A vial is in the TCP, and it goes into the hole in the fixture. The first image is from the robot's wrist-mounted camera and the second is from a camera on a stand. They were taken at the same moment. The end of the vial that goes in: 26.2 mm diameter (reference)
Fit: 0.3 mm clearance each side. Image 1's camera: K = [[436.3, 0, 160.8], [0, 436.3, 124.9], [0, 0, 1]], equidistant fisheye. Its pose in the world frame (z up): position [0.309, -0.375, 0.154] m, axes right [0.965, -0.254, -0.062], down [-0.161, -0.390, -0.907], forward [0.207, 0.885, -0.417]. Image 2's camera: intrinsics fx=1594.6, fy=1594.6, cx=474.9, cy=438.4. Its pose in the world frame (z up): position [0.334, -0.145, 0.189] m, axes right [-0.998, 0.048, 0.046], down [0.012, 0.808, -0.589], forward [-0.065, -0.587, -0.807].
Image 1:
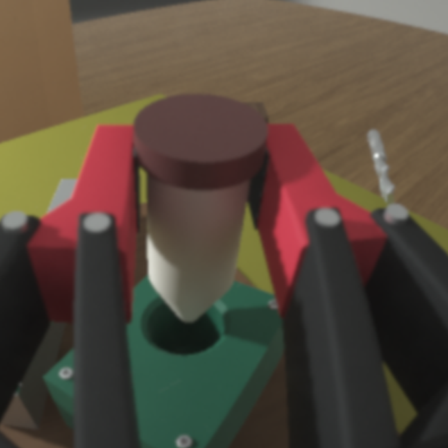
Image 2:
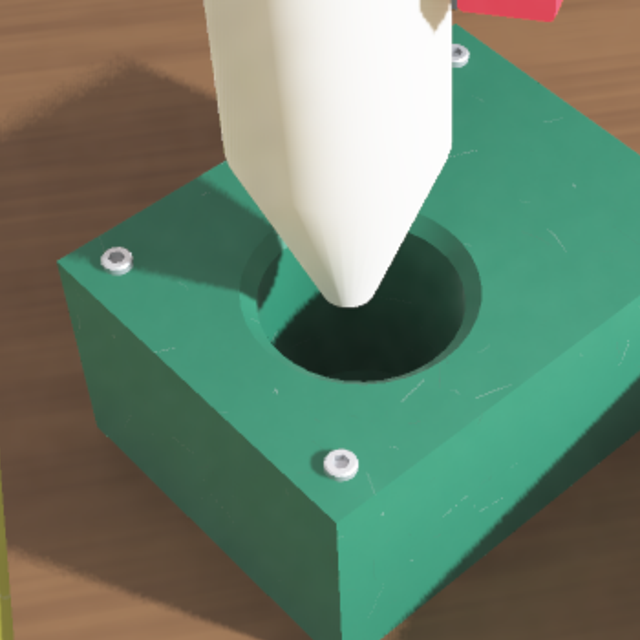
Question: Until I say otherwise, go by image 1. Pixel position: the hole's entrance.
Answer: (185, 320)
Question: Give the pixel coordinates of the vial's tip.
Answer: (188, 314)
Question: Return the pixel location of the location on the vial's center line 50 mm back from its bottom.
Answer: (196, 205)
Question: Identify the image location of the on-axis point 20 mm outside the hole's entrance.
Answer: (183, 280)
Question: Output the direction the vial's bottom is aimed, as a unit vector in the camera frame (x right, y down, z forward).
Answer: [0.00, 0.86, 0.50]
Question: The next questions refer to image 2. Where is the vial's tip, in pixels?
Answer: (348, 289)
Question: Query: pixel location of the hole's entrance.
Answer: (361, 289)
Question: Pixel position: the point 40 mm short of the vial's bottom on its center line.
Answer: (329, 13)
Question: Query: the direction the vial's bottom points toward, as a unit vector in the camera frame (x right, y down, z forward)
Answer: [-0.01, 0.67, 0.74]
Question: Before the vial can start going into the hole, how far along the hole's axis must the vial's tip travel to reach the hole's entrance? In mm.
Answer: 1.5 mm
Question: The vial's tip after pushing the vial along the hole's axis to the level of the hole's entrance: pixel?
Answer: (348, 297)
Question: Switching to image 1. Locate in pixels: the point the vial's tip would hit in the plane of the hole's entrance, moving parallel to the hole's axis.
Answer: (188, 317)
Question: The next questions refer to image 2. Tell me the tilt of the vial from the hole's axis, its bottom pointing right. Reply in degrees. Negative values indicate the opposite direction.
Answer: 2
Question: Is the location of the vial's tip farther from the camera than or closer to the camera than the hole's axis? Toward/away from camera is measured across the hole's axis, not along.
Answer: Closer
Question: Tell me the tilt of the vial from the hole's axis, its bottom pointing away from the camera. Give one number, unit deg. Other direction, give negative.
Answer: -6
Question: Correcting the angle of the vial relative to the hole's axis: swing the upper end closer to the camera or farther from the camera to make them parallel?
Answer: Closer
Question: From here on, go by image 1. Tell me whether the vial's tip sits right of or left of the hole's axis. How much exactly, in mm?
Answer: Right, 1.1 mm
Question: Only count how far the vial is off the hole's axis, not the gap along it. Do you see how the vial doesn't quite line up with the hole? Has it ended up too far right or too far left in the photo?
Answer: It's ended up too far right.
